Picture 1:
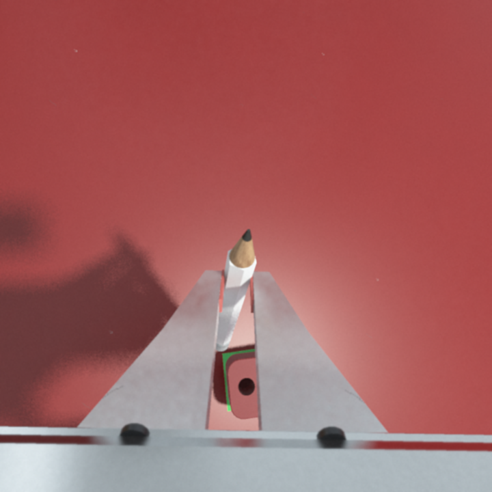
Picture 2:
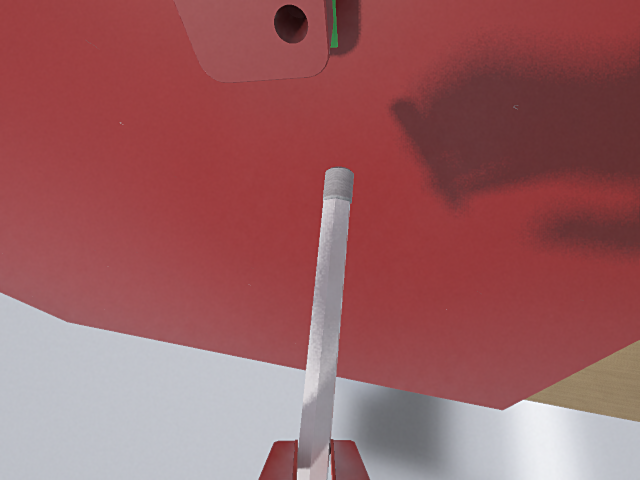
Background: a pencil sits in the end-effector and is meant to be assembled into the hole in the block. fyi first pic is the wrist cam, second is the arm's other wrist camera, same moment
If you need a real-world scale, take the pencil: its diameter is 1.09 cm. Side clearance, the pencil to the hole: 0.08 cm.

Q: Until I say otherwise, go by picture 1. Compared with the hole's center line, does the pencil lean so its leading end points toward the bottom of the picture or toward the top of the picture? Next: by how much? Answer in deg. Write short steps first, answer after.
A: Leading end at [220, 342]
50 mm back along its center line: [227, 315]
If it were straight, that would be at [224, 354]
The difference has a component of 38.3 px toward the top of the picture
At about 2.08 px/mm, that's 38.3 / 2.08 = 18.4 mm
Its tail end leans asin(18.4 / 50) = 22° that way, so its leading end points toward the bottom of the picture
=> 22° down
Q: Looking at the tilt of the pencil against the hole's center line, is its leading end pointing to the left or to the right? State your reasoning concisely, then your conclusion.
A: Leading end at [220, 342]
50 mm back along its center line: [227, 315]
If it were straight, that would be at [224, 354]
The difference has a component of 3.0 px to the right
At about 2.02 px/mm, that's 3.0 / 2.02 = 1.5 mm
Its tail end leans asin(1.5 / 50) = 2° that way, so its leading end points to the left
=> left
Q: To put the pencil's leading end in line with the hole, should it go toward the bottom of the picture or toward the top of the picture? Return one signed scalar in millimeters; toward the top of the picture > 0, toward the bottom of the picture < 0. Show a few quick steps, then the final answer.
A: Leading end at [220, 342], hole at [246, 386]
Gap along the axis ≈ 36.8 mm
Pushed straight in, it lands at [218, 337]
Its miss has a component of 49.9 px toward the top of the picture
Scale that way ≈ 1.43 px/mm
Offset = 49.9 / 1.43 = 34.9 mm
=> -34.9
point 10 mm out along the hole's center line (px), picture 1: [248, 390]
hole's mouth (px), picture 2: [291, 25]
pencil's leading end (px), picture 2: [339, 171]
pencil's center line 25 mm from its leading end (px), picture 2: [334, 235]
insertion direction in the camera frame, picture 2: [0.08, -0.82, 0.57]
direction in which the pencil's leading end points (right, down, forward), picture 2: [0.10, -0.97, 0.22]
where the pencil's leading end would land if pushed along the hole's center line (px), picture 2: [343, 114]
